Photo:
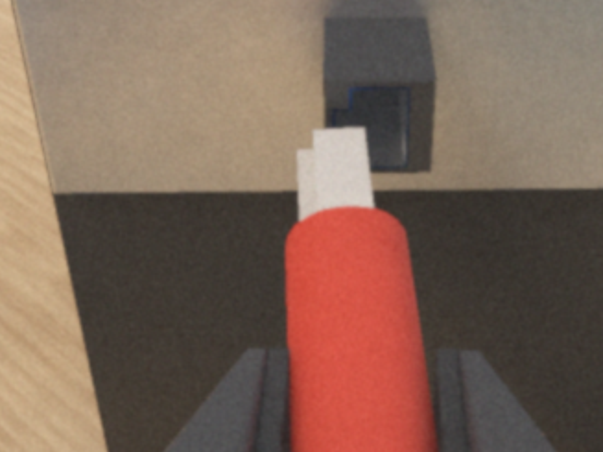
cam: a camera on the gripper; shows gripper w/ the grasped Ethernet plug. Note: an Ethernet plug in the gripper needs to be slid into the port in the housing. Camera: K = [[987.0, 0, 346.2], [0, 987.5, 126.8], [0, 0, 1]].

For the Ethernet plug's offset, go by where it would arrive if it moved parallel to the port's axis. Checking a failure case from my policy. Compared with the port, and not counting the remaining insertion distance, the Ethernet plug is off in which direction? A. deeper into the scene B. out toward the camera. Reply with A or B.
A

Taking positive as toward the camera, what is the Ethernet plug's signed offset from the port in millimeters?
-3.3 mm

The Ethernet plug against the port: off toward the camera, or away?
away

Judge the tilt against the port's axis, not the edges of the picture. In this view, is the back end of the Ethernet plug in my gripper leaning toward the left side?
No

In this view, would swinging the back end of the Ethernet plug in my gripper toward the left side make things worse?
No

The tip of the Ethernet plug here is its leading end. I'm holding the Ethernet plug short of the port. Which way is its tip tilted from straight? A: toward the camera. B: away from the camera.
A

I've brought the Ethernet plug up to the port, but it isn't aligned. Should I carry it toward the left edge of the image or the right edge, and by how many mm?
The right edge, 5.5 mm
